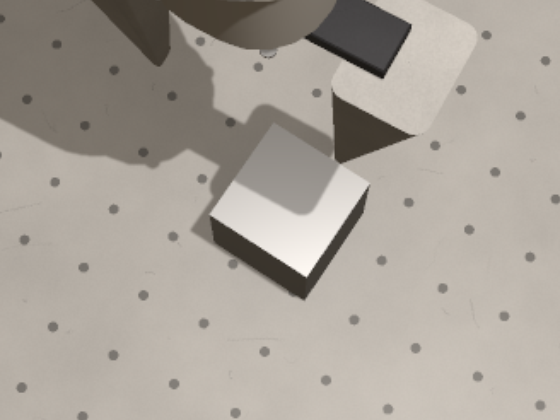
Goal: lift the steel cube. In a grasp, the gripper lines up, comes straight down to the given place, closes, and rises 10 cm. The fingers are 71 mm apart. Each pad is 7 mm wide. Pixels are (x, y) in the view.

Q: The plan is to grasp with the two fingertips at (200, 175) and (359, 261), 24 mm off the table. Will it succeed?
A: Yes
